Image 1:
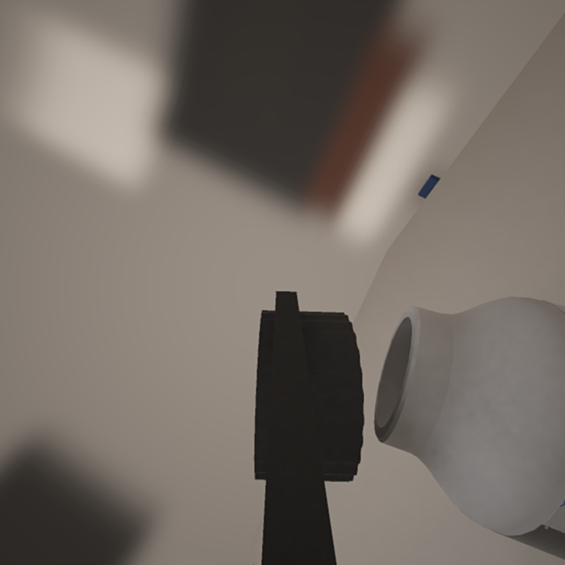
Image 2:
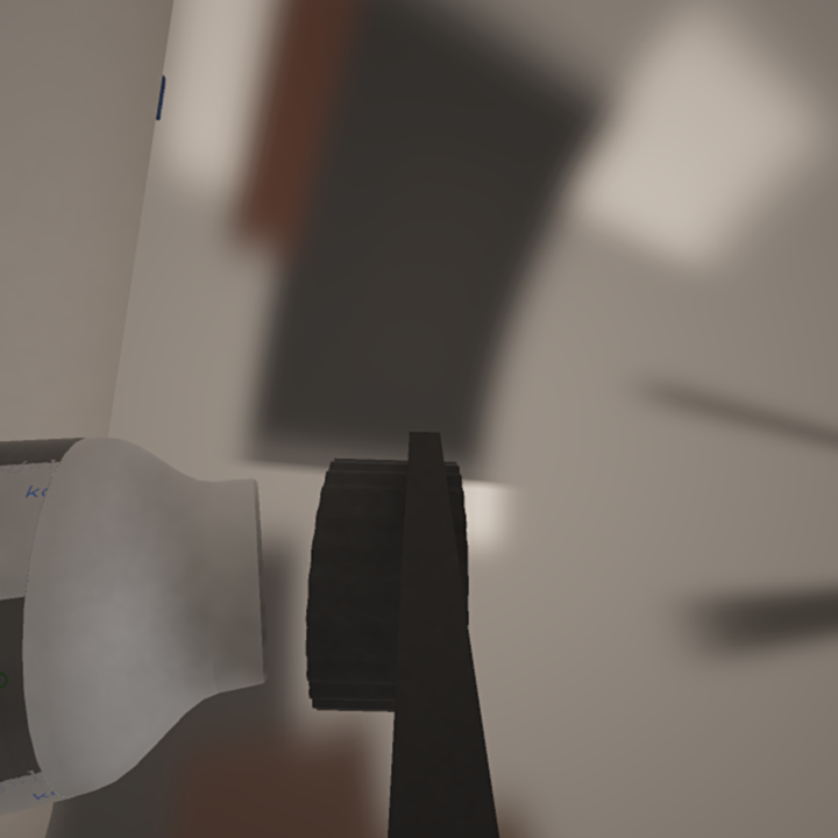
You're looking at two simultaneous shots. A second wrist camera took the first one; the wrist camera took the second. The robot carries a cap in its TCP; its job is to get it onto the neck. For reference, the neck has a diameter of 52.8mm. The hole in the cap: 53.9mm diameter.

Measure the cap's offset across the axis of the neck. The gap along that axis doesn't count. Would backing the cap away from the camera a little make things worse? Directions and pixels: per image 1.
No
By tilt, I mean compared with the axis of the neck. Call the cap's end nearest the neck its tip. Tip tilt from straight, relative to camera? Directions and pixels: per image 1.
10° away from the camera.
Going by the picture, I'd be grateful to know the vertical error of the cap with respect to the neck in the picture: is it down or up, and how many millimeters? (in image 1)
Down, 13 mm
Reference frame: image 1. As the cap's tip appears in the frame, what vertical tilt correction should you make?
Tip tilted down
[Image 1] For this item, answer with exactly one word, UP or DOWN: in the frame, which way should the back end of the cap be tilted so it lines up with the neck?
UP
